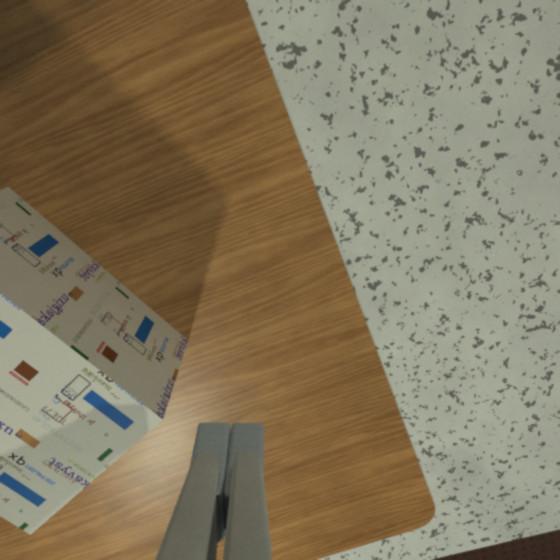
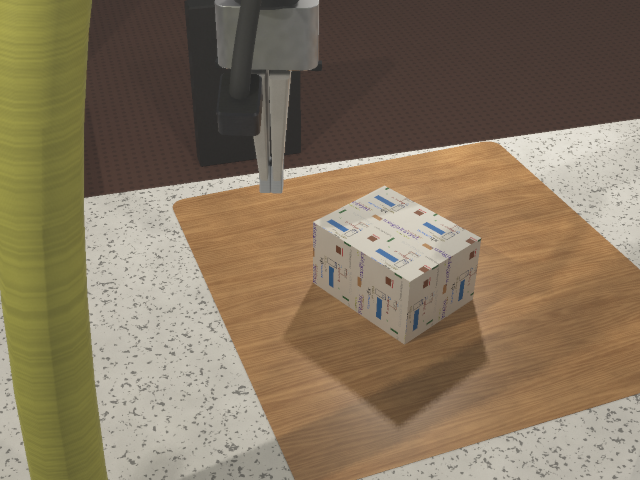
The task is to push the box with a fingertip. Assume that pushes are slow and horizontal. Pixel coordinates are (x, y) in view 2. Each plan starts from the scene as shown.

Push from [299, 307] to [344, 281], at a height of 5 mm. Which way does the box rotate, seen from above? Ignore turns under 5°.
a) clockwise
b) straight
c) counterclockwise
a

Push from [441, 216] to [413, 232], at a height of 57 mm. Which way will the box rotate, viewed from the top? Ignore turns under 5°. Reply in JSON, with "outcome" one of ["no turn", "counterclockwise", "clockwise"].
{"outcome": "no turn"}

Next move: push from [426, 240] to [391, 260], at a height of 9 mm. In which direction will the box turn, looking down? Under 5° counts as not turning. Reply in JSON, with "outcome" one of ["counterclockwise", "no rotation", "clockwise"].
{"outcome": "counterclockwise"}

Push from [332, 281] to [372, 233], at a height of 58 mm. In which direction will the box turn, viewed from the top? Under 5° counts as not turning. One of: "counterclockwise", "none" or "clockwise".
clockwise

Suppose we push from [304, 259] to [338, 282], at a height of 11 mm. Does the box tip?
No

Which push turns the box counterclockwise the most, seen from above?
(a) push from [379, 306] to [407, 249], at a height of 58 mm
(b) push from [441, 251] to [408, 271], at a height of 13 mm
(a)

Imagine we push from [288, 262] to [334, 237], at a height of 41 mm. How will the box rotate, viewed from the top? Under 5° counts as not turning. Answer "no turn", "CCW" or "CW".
CW

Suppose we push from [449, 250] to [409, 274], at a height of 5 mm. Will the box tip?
No.

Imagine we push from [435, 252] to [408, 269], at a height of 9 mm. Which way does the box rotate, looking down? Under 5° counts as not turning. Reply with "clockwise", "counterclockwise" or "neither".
neither

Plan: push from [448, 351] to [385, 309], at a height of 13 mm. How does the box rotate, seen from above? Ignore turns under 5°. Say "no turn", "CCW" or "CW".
CW

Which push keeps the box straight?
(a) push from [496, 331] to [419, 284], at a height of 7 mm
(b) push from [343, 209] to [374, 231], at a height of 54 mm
(b)
